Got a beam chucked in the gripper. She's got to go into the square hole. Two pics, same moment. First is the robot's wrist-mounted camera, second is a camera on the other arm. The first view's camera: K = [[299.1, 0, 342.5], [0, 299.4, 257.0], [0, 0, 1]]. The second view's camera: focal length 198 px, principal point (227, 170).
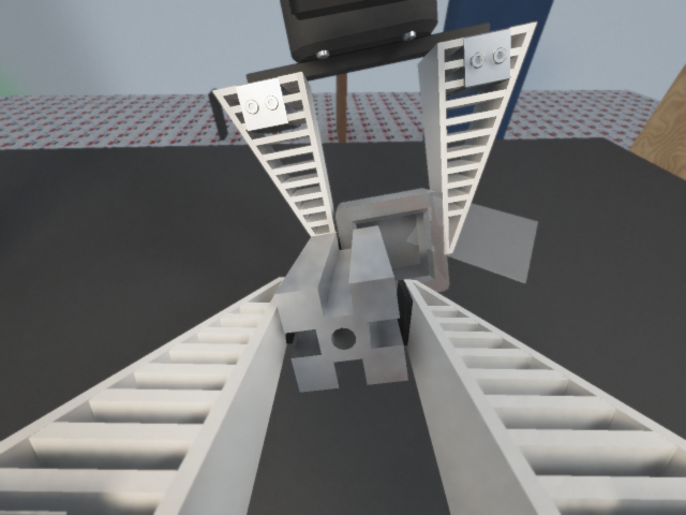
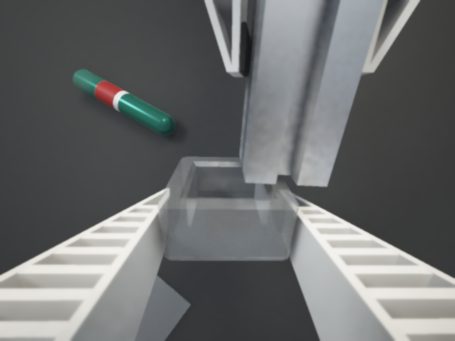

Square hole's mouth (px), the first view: (394, 251)
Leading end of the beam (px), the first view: (350, 262)
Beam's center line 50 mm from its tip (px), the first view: (345, 316)
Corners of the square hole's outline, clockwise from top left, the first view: (356, 225), (424, 213), (430, 276), (366, 287)
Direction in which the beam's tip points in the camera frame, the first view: [0.05, -0.30, 0.95]
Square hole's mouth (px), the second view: (227, 176)
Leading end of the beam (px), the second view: (276, 168)
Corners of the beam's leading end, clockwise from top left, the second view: (239, 154), (298, 157), (326, 186), (245, 182)
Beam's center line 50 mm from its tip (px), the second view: (301, 28)
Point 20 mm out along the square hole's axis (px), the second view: (228, 131)
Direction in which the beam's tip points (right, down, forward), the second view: [-0.06, 0.91, 0.41]
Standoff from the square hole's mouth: 4 mm
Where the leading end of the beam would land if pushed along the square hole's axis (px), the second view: (275, 176)
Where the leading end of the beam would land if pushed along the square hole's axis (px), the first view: (350, 260)
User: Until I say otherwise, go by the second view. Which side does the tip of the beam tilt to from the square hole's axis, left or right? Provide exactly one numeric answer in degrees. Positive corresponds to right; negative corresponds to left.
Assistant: -2.1
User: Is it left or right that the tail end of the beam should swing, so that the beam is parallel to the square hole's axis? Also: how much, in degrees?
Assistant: Left, 2.1°
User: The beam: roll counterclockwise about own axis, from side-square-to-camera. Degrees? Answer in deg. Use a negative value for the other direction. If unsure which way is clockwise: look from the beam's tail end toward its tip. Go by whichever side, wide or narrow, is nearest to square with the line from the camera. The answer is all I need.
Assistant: 17.4
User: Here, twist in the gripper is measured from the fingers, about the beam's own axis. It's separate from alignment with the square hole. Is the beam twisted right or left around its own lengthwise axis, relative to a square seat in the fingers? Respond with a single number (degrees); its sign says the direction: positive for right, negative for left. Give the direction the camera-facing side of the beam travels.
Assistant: 11.3
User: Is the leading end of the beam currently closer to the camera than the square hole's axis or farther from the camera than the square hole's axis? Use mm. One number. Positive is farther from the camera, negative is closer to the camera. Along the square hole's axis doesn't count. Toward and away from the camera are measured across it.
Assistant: 4
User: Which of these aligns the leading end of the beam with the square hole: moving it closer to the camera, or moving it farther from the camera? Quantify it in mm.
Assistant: Closer, 4 mm
